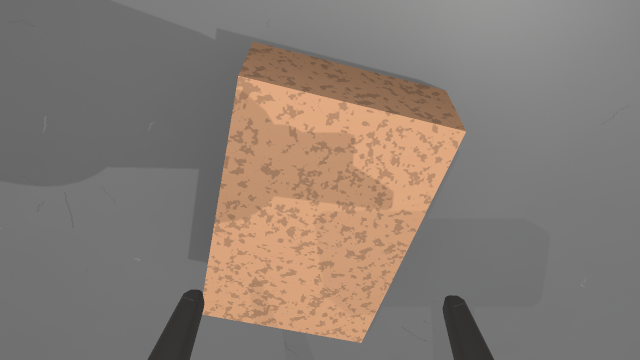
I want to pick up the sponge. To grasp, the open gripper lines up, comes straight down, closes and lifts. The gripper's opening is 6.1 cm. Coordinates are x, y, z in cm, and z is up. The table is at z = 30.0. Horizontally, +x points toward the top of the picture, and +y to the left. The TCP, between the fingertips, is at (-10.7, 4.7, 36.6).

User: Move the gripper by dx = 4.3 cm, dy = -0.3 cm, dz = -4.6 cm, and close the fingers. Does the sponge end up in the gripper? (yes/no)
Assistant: no
